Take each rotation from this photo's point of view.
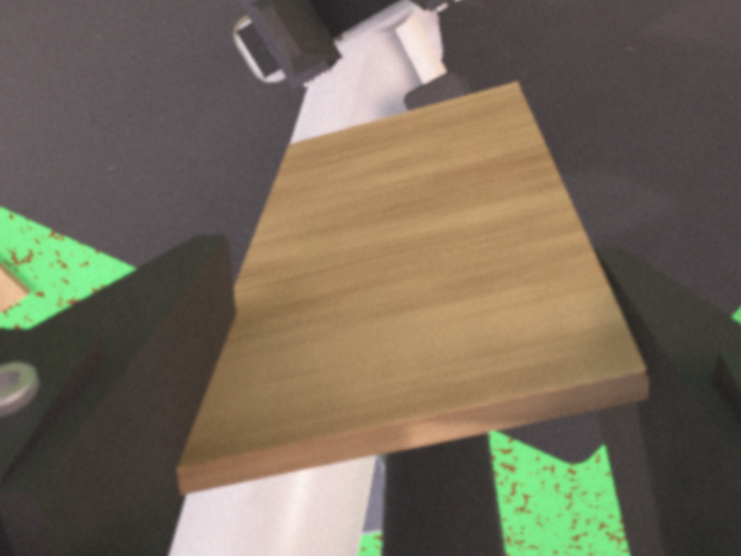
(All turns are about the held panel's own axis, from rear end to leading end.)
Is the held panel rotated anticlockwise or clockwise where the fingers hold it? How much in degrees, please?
Anticlockwise, 18°

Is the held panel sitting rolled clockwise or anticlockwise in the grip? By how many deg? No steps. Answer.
Anticlockwise, 18°
